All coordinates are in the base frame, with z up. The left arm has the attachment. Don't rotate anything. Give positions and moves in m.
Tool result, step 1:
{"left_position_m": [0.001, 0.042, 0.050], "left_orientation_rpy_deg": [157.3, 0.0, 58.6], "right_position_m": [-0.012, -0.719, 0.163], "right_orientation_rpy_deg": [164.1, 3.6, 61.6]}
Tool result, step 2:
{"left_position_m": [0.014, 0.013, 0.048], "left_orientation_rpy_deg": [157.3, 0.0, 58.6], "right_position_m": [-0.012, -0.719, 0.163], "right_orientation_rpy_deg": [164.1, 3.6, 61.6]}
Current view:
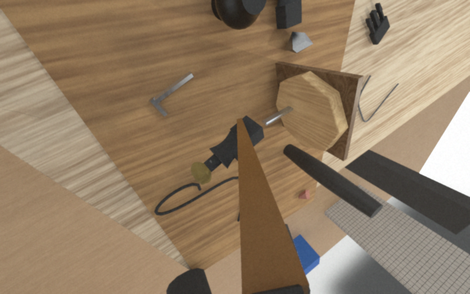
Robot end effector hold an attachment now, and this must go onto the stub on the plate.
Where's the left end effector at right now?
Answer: [0.014, 0.013, 0.048]
